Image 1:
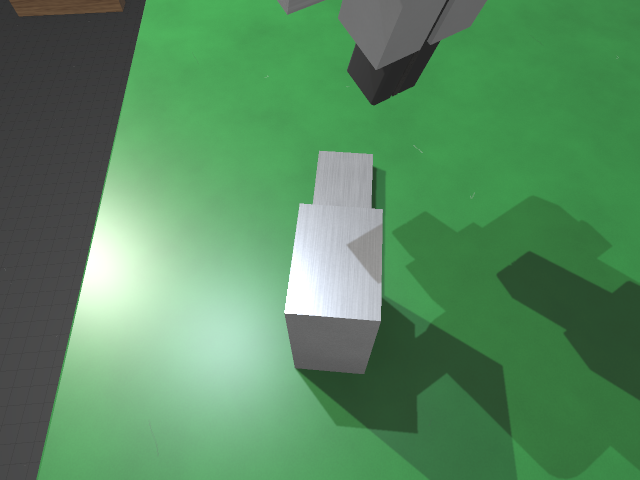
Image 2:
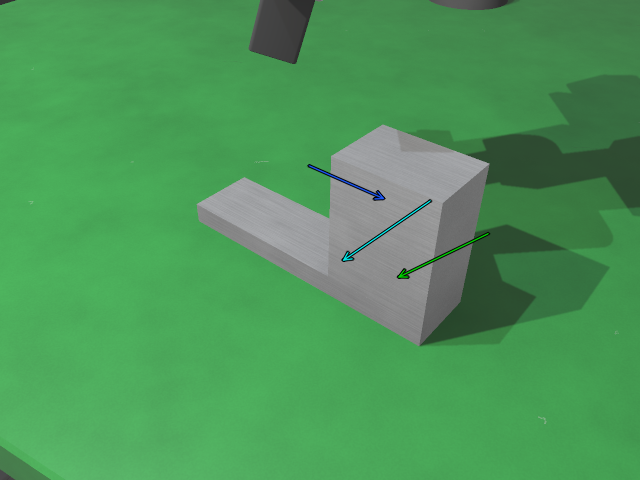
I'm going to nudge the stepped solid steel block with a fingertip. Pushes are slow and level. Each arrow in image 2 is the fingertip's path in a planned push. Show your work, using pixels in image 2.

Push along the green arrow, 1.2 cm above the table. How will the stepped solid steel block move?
Center of mass: (371, 233)
Path: (488, 233) to (399, 276)
Looking along the push, its line passes 1.4 cm left of the center of mass.
Pushing on the left turns it clockwise.
Answer: It slides, and turns clockwise by about 25° (seen from above).
